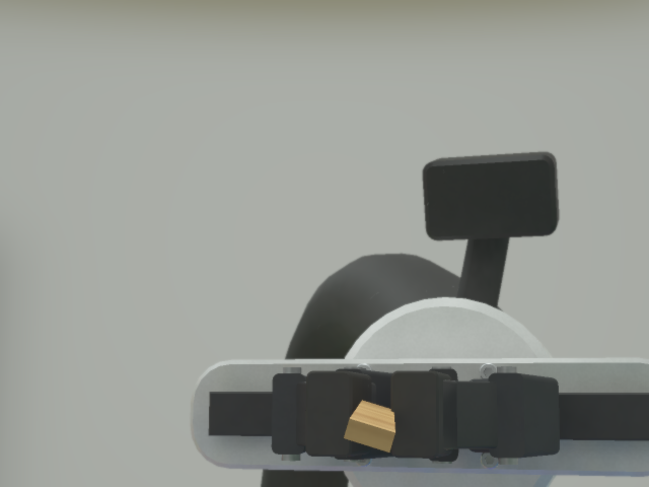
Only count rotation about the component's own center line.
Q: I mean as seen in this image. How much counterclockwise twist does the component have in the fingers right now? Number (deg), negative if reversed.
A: -17.1
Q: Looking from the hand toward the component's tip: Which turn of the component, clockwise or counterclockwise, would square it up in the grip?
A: clockwise
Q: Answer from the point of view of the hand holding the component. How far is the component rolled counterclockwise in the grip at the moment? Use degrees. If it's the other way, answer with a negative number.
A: +17.1
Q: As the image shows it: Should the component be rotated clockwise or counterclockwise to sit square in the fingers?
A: counterclockwise
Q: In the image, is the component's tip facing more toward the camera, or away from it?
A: toward
